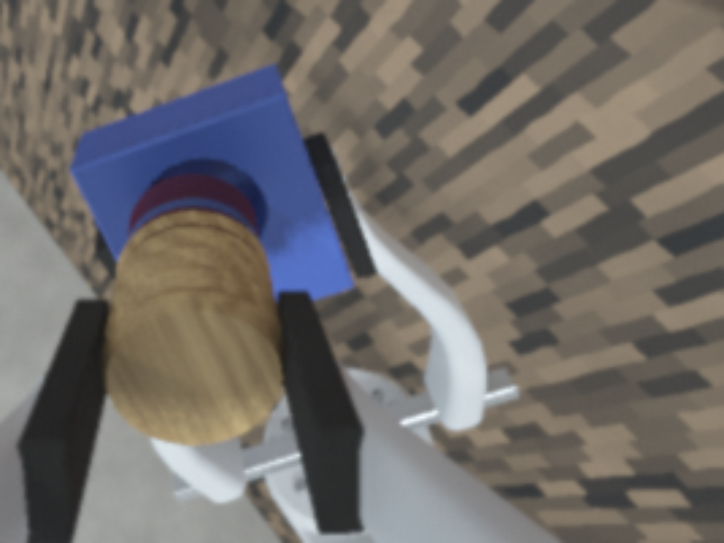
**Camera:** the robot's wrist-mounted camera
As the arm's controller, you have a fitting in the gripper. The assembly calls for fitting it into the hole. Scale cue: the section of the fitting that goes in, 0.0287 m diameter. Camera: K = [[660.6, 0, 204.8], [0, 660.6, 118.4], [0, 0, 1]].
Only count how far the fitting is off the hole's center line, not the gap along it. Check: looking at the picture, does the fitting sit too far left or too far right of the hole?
Too far left

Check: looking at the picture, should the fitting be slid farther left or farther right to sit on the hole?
Farther right

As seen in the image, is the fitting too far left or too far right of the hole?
Too far left
